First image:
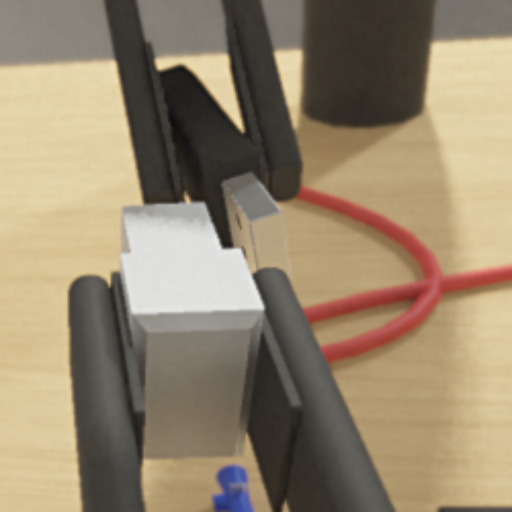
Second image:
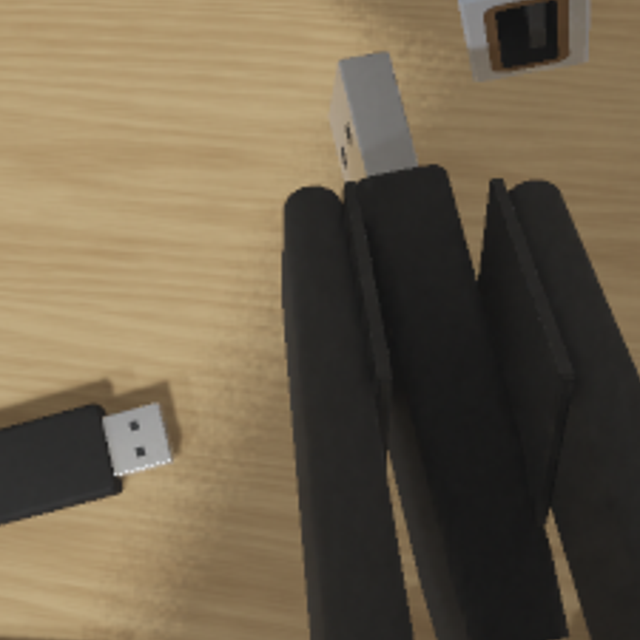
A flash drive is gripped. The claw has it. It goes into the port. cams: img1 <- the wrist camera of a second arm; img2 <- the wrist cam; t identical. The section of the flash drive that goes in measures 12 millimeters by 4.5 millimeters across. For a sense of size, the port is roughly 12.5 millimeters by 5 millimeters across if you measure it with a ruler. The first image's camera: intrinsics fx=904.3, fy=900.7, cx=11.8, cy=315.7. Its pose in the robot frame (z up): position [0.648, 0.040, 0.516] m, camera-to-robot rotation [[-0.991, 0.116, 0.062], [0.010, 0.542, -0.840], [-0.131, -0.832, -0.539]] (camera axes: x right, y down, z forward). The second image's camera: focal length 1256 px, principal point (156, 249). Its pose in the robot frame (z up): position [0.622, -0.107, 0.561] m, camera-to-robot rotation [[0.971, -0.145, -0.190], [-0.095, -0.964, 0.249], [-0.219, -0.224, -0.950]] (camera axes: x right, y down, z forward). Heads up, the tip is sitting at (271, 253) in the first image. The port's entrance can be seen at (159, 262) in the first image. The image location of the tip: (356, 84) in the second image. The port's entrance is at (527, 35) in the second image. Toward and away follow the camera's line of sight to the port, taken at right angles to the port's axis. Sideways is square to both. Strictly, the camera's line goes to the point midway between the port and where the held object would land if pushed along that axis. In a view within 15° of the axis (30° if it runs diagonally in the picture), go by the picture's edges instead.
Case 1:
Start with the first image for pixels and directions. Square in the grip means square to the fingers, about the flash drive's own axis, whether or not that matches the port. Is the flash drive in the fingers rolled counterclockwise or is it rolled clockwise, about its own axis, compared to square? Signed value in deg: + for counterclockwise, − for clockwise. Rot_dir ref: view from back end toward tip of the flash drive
0
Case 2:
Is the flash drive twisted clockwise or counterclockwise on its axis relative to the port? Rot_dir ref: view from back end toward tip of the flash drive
clockwise
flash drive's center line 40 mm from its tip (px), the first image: (189, 132)
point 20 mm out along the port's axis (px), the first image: (141, 192)
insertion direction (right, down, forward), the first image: [0.00, 0.58, -0.82]
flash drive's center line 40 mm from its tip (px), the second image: (470, 527)
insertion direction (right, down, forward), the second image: [-0.07, -0.96, 0.29]
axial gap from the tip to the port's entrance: 1.4 mm
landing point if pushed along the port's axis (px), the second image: (354, 69)
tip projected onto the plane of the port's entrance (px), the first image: (274, 259)
